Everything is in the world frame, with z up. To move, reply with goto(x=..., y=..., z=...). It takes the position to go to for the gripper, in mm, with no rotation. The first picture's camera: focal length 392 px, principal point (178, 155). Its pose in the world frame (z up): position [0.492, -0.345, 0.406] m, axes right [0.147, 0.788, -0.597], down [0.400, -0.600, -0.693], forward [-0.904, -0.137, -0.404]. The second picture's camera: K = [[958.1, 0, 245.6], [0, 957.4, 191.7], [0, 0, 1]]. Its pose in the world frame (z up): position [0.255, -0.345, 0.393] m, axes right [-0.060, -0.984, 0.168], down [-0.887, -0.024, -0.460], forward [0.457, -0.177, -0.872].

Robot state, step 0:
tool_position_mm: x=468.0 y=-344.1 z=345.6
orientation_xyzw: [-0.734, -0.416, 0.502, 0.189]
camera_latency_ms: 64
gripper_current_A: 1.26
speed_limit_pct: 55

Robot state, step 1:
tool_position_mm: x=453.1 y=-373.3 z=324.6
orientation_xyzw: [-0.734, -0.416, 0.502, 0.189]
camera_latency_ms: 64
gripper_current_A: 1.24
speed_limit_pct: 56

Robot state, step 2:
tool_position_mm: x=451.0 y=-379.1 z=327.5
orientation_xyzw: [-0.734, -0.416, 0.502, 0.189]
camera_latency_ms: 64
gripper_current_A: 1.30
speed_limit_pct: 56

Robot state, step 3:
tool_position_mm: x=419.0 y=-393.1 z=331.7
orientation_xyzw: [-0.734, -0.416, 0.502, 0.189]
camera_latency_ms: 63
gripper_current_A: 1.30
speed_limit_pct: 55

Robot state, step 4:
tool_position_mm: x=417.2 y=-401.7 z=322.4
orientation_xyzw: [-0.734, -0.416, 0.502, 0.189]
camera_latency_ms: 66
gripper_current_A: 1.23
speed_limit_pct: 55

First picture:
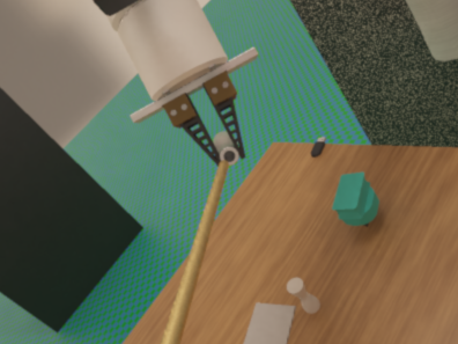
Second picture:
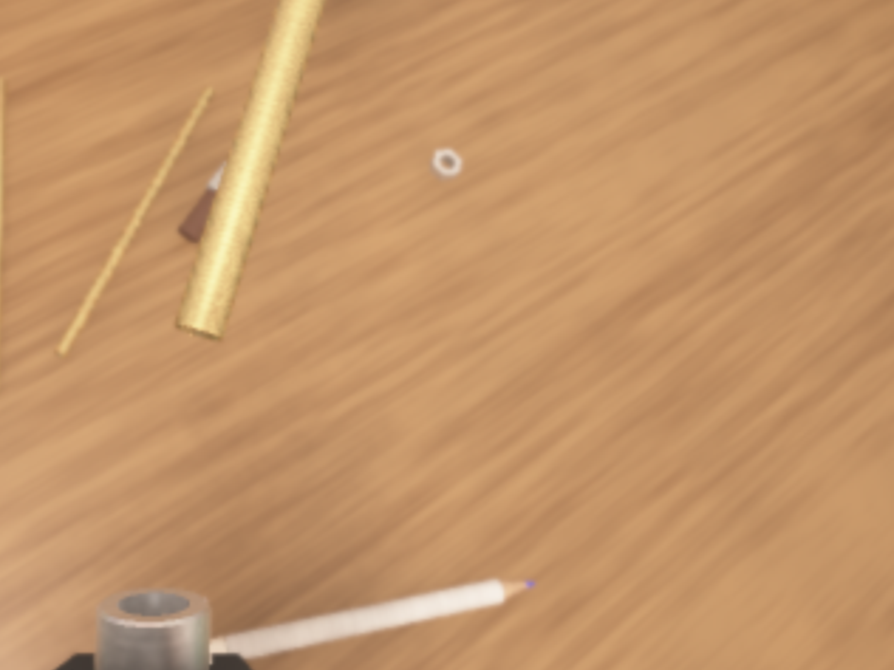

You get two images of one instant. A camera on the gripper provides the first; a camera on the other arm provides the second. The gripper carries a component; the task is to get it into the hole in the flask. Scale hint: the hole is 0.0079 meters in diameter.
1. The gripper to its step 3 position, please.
goto(x=419.0, y=-393.1, z=331.7)

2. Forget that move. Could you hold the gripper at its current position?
goto(x=417.2, y=-401.7, z=322.4)

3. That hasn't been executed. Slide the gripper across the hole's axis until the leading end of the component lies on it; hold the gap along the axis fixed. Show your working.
Now at x=417.2 y=-401.7 z=322.4
Move by x=0.6 y=4.3 z=-1.5
x: 417.2 + 0.6 = 417.8
y: -401.7 + 4.3 = -397.4
z: 322.4 - 1.5 = 320.9
=> goto(x=417.8, y=-397.4, z=320.9)
